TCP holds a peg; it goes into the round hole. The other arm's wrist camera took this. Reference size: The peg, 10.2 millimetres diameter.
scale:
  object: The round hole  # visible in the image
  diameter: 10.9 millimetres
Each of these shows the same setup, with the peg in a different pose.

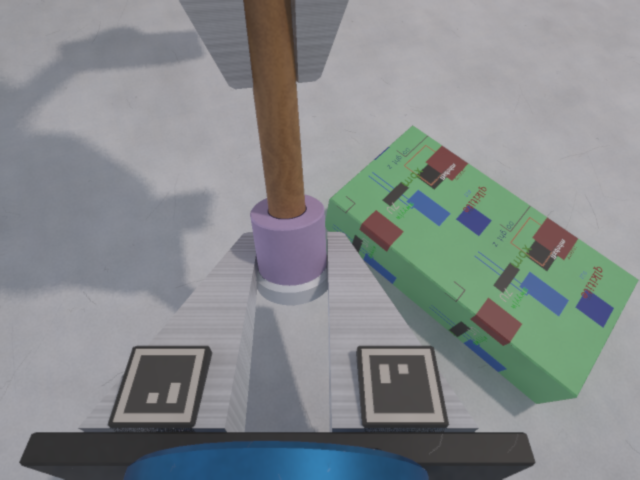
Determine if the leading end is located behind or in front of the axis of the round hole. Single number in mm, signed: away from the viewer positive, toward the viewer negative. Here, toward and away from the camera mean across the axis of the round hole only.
0.0
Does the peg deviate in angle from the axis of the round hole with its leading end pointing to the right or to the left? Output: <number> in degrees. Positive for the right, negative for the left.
0
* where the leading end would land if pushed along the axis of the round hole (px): (287, 209)

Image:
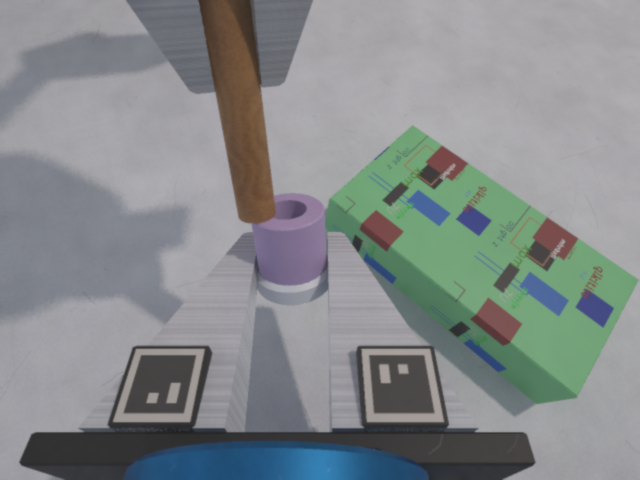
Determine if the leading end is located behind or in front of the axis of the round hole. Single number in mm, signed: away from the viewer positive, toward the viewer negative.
-0.7
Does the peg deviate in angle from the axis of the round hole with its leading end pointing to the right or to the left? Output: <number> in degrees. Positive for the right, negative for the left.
0
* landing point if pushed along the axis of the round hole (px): (257, 214)

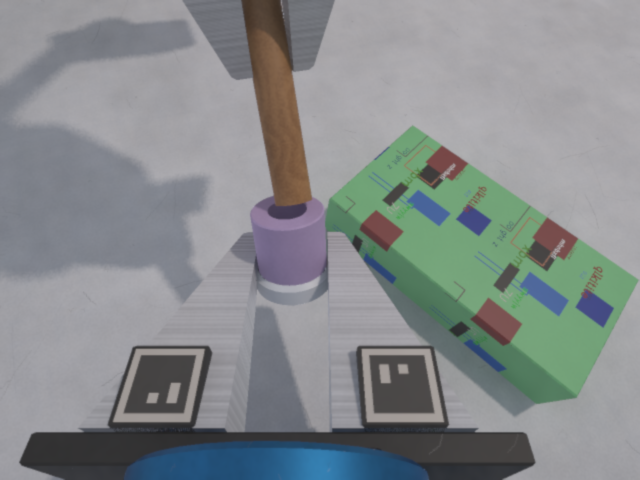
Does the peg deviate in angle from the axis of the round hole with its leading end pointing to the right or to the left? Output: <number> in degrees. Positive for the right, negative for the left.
4
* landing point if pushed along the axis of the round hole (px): (294, 209)

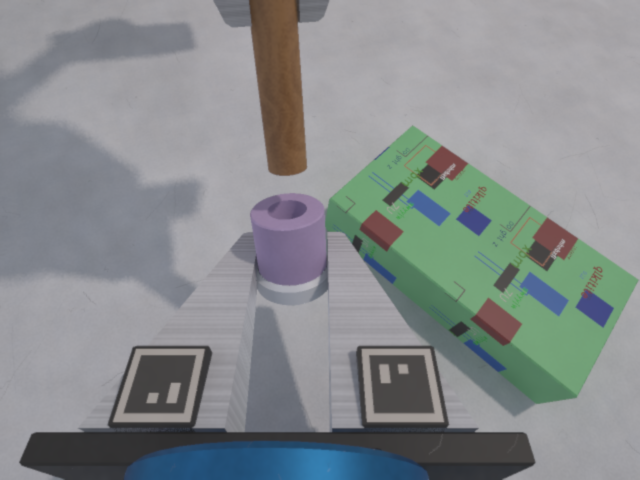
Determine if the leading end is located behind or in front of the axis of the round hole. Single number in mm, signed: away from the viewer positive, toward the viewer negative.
0.6
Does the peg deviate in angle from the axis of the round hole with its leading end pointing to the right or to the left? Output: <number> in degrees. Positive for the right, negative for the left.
0
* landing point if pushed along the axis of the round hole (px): (291, 208)

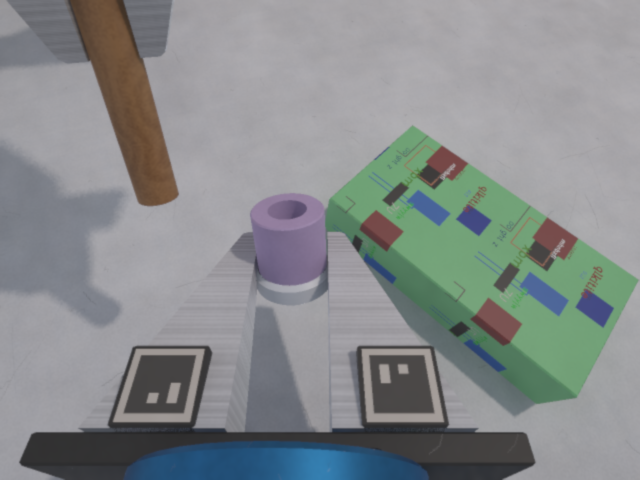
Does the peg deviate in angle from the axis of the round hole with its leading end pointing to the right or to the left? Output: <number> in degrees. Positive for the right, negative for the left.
0
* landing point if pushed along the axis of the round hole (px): (166, 221)

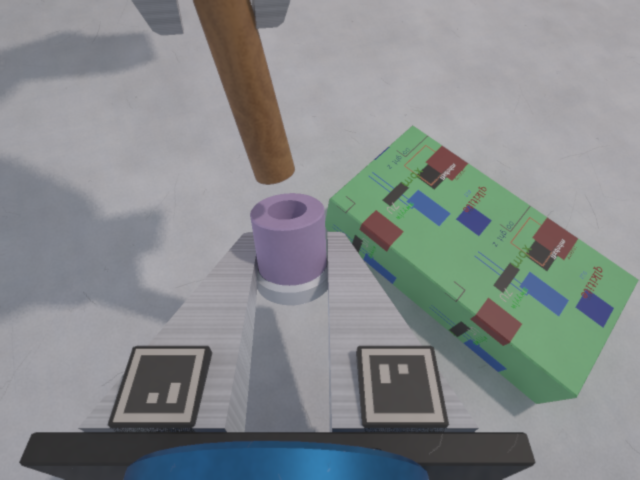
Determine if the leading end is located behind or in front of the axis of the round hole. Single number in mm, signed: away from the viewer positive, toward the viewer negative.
-4.3
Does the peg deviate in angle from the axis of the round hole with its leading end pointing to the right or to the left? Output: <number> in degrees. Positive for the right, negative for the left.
9
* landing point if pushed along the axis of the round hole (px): (280, 218)

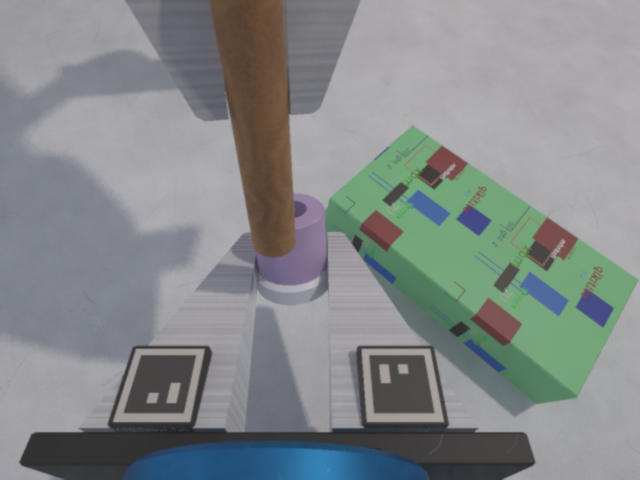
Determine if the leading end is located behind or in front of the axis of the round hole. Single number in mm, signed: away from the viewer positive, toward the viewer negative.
-17.1
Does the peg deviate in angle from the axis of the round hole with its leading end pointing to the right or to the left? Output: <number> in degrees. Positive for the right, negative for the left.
-1
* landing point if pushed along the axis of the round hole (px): (275, 246)

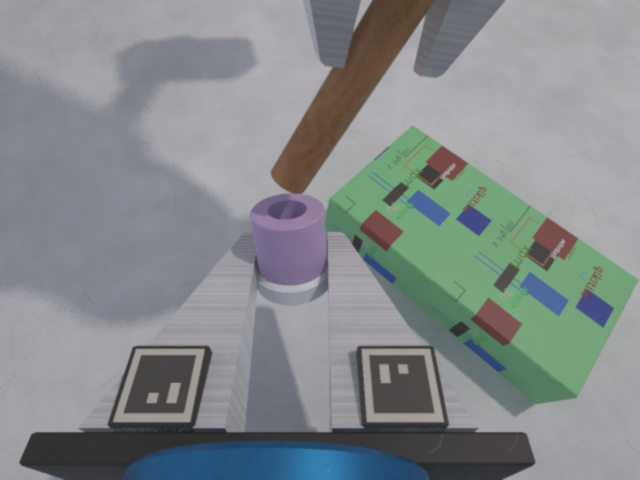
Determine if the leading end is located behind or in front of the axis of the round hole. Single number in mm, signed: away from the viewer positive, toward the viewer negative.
-1.3
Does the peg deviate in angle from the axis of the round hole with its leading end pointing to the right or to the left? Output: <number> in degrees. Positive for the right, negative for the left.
-33
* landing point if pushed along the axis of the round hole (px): (291, 211)
